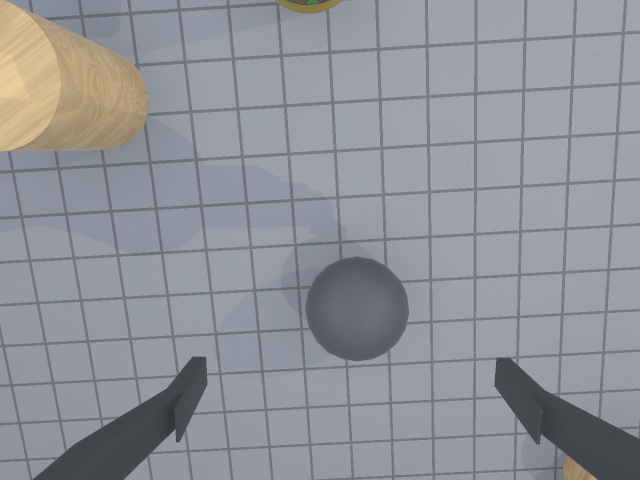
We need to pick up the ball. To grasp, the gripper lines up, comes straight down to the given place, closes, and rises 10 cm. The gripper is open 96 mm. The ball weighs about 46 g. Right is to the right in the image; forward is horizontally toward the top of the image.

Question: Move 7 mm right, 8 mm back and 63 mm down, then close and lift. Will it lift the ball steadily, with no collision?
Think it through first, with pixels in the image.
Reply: Open fingertips: (254, 322) and (459, 323)
Their height above the table: 47 mm
Way in: clear.
The fingers overlap it by 5 mm from their tips.
They meet a corner or a slope.
That's too steep for friction to hold.
Answer: No

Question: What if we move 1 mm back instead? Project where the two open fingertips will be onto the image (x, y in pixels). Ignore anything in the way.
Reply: (207, 372) and (494, 373)

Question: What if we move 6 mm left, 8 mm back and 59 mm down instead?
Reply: (226, 327) and (434, 328)

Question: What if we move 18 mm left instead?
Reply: (153, 370) and (441, 371)

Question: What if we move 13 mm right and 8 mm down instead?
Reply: (251, 359) and (524, 360)
